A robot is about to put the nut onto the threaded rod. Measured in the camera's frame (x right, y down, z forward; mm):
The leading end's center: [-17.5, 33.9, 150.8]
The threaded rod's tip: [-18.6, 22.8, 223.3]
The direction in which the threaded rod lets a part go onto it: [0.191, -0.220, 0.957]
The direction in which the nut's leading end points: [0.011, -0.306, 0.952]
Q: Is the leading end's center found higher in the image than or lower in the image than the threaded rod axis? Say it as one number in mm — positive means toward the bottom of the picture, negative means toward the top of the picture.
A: -6

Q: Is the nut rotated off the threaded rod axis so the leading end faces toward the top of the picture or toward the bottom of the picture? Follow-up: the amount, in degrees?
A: up, 5°

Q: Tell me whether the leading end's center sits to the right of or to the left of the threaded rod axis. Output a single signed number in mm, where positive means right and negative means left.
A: +15

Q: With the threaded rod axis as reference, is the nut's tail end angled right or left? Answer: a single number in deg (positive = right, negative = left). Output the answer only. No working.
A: +10
